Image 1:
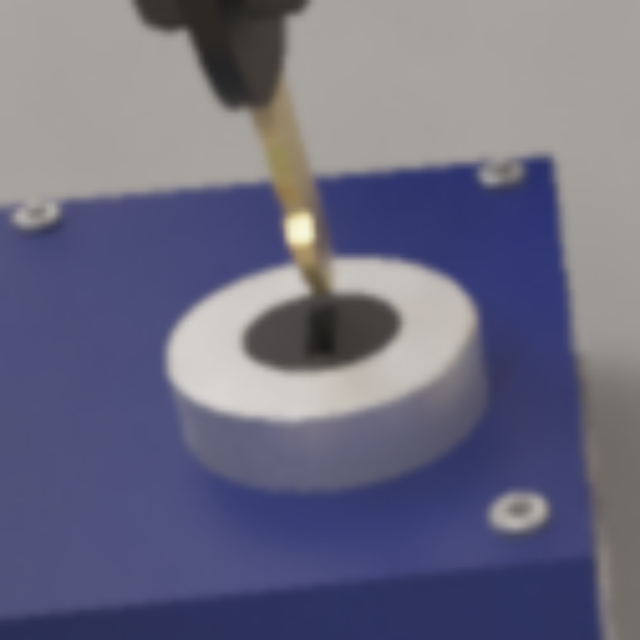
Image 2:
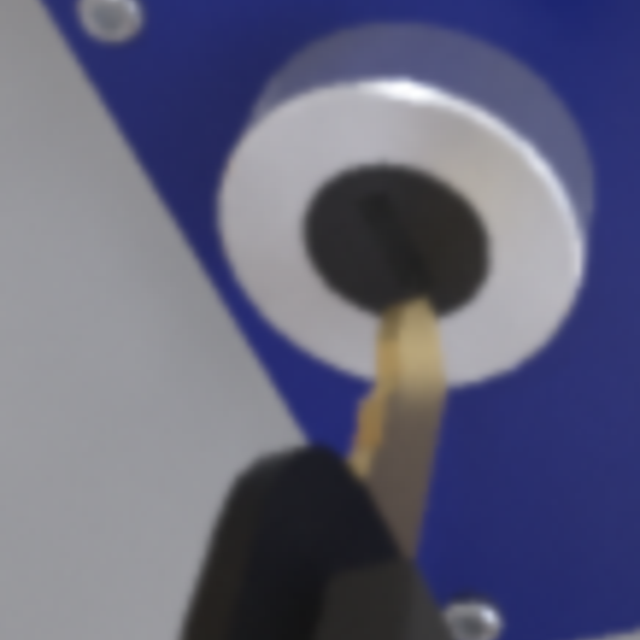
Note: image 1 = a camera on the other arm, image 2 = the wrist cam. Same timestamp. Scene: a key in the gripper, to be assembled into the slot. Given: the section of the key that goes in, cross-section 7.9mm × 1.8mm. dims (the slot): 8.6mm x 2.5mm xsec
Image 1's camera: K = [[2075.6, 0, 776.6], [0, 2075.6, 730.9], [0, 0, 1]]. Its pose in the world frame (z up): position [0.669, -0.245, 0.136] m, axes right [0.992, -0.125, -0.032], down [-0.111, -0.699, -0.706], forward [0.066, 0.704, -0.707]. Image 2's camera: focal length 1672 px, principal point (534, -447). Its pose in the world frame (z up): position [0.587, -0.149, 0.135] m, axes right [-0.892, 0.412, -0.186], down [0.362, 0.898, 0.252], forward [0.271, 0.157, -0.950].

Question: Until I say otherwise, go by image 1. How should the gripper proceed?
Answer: Swing the key's rear end 4° to the right, pivoting on its leading end. Turn it 3° anticlockwise, as seen from its rear end. Move the key 1 mm to the left and 5 mm nearer to the camera. Then slide it straight in.
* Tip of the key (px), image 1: (323, 287)
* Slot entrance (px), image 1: (321, 331)
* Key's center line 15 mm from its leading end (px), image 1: (276, 126)
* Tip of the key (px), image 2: (419, 313)
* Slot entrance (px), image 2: (396, 243)
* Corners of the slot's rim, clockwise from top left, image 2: (353, 200), (384, 191), (438, 286), (407, 294)
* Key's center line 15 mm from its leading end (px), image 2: (382, 485)
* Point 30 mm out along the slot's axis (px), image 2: (269, 629)
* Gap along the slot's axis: 1 mm
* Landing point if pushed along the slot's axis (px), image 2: (424, 298)
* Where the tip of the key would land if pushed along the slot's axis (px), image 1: (326, 302)

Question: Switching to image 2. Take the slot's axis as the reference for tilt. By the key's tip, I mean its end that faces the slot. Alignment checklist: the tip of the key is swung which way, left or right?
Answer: left

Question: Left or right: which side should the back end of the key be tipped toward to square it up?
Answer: Left
